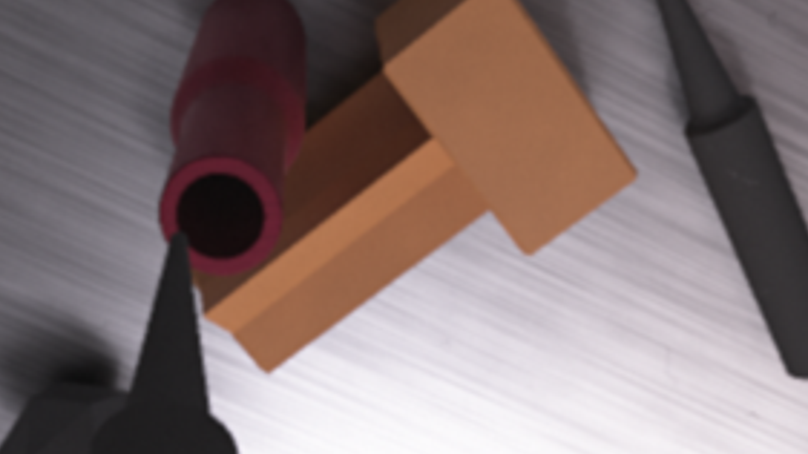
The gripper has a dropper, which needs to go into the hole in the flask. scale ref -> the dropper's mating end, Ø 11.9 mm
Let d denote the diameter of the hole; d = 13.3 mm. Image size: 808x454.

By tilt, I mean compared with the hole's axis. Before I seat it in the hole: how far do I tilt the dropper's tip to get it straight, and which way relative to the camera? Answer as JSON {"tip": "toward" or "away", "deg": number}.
{"tip": "away", "deg": 14.8}

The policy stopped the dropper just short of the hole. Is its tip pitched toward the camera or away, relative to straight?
Its tip is pitched toward the camera.

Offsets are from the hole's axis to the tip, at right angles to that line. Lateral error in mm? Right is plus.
-5.1 mm

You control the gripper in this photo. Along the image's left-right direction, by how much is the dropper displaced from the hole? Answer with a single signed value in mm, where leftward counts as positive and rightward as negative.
+5.1 mm

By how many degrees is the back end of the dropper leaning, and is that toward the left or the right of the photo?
5.5°, toward the right.
